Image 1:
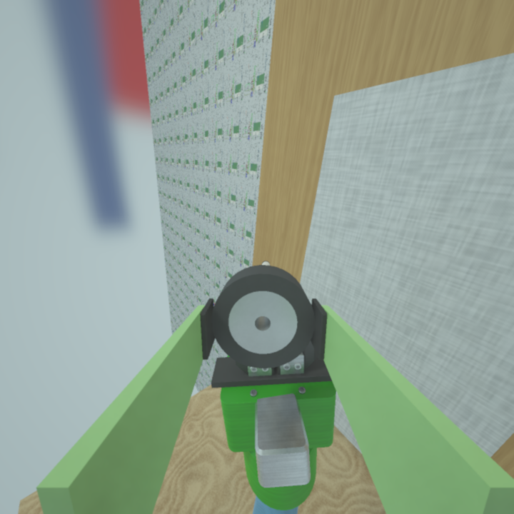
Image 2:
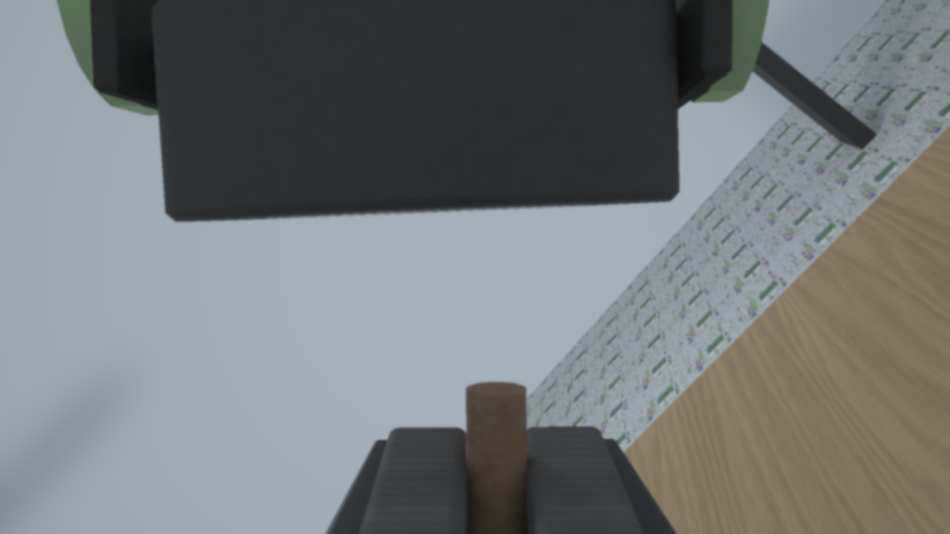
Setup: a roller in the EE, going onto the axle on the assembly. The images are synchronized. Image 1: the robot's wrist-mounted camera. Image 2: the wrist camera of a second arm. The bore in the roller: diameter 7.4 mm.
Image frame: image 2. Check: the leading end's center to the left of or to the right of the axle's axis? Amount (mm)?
6.2 mm left
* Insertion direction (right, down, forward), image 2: [0.01, 1.00, 0.06]
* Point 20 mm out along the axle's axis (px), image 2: (494, 166)
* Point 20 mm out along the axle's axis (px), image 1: (275, 320)
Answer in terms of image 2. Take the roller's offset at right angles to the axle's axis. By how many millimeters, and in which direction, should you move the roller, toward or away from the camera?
6.3 mm toward the camera
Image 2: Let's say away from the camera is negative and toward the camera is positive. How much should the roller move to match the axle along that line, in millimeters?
+6.3 mm
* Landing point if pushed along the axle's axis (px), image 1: (262, 295)
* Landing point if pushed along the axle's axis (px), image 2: (430, 374)
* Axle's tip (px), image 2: (496, 388)
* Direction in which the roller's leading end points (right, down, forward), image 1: [0.03, -0.20, 0.98]
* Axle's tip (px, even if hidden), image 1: (272, 304)
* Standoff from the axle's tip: 16.1 mm
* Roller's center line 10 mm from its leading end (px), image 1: (262, 315)
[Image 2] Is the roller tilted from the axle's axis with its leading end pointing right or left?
Right
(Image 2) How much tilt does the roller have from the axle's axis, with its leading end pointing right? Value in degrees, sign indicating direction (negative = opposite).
2
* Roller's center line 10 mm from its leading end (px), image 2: (423, 108)
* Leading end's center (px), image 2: (427, 212)
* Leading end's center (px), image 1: (262, 307)
